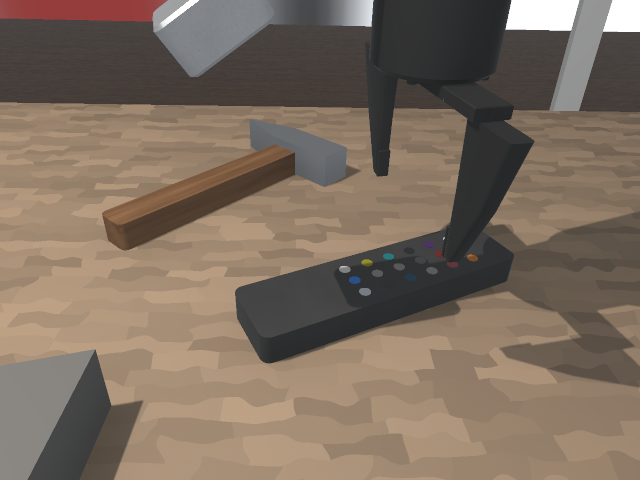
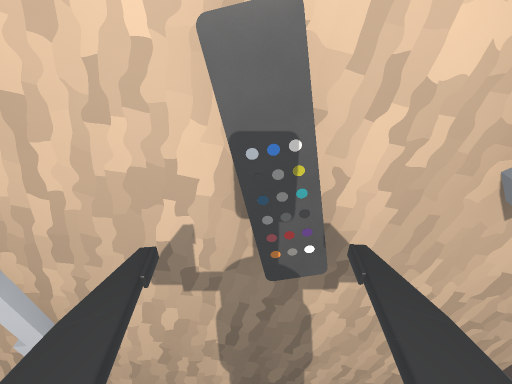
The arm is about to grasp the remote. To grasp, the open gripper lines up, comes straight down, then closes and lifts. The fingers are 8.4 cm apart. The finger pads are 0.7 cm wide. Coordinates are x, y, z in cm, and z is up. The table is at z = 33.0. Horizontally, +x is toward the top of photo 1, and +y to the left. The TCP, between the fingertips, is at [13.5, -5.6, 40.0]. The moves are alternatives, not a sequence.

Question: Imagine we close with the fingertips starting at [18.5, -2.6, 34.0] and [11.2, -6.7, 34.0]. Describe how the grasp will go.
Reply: It's held firmly, and lifts cleanly.

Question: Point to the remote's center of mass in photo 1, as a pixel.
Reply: [381, 283]

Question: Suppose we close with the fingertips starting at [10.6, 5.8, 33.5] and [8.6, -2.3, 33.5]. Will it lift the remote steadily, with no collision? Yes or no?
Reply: No

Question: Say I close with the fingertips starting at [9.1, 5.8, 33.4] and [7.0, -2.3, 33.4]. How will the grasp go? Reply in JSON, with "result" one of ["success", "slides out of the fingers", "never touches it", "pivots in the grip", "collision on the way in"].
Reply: {"result": "never touches it"}

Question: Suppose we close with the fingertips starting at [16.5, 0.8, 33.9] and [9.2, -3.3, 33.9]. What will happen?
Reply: It's held firmly, and lifts cleanly.

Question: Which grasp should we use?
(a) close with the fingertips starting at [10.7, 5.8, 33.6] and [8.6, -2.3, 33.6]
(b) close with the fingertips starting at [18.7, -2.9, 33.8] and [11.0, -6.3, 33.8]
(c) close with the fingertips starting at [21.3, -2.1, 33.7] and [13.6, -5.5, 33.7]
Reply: (b)

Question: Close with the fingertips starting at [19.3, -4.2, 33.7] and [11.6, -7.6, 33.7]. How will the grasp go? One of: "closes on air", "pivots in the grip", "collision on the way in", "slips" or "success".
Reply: success

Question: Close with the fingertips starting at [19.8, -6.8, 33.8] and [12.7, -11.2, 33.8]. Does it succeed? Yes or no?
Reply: Yes

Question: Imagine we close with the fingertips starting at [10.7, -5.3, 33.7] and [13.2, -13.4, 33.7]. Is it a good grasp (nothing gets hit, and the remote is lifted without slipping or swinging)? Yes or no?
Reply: No
